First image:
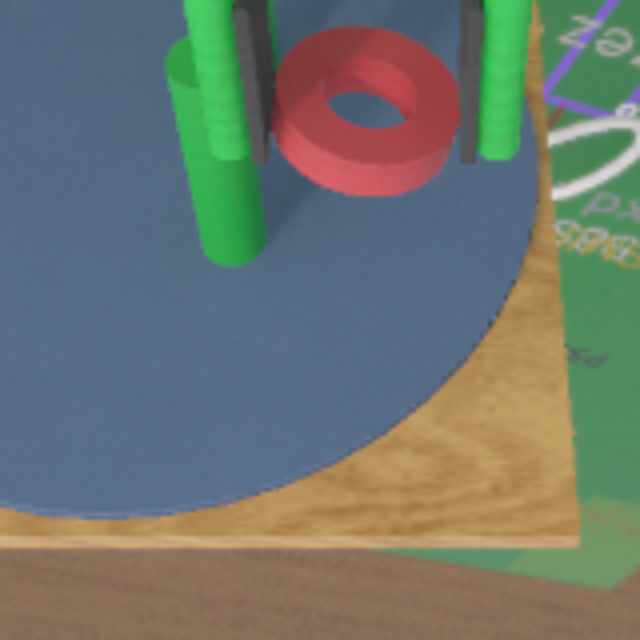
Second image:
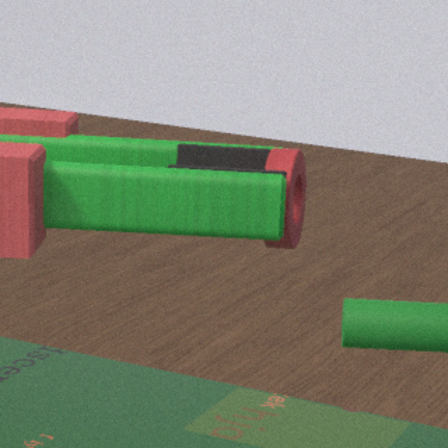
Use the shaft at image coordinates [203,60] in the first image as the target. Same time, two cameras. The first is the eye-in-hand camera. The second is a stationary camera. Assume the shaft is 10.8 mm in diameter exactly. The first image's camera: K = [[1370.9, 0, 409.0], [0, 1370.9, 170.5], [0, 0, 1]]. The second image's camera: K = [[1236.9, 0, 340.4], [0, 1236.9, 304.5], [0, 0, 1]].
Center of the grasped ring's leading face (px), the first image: (361, 126)
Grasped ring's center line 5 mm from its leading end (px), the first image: (368, 99)
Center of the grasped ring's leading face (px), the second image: (297, 199)
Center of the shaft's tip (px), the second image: (343, 322)
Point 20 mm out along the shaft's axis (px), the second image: (251, 318)
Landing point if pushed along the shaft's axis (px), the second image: (345, 202)
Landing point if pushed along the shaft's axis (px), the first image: (364, 180)
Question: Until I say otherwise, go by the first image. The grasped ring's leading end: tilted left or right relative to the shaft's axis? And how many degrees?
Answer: 11° left
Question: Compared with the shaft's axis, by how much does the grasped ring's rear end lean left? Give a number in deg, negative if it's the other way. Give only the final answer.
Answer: -11
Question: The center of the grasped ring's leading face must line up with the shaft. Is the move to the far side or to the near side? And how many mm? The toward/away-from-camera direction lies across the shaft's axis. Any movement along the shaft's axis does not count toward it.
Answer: 25 mm to the far side
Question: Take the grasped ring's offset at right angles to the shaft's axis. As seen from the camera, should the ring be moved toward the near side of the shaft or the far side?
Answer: far
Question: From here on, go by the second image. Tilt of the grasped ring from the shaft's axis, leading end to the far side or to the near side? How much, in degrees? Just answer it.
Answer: 11° to the near side
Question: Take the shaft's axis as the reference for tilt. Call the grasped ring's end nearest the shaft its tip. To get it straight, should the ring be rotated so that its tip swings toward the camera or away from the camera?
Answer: Away from the camera
